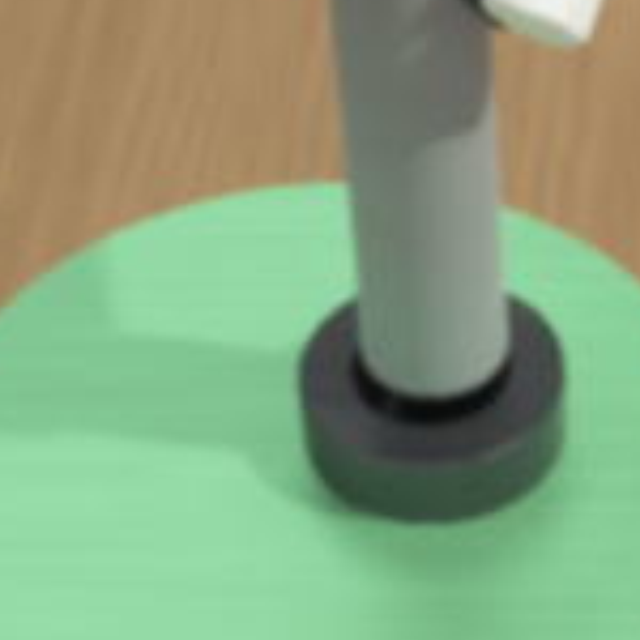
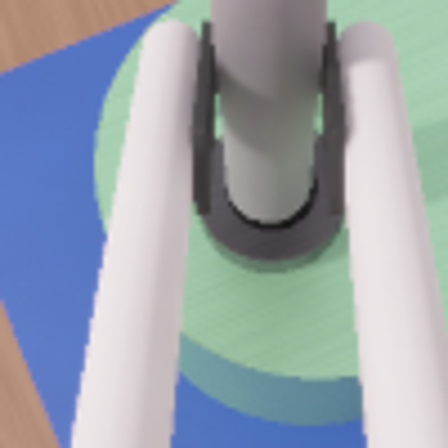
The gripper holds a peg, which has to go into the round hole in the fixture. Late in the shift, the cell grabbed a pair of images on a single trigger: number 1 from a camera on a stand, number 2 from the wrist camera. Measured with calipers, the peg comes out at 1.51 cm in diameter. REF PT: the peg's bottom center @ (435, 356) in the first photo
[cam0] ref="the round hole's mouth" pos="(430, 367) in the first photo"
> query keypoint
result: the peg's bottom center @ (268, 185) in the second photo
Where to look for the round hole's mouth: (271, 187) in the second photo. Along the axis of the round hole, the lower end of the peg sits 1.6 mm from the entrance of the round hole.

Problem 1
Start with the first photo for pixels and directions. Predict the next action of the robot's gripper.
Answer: It's lined up and straight, so push it straight in.
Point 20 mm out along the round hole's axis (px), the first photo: (420, 227)
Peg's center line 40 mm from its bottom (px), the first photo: (414, 62)
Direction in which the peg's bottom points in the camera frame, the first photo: [0.05, 0.75, 0.66]
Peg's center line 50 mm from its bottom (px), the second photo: (268, 72)
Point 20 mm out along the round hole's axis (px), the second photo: (271, 148)
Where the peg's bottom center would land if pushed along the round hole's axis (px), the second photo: (268, 188)
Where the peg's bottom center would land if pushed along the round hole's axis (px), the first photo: (436, 366)
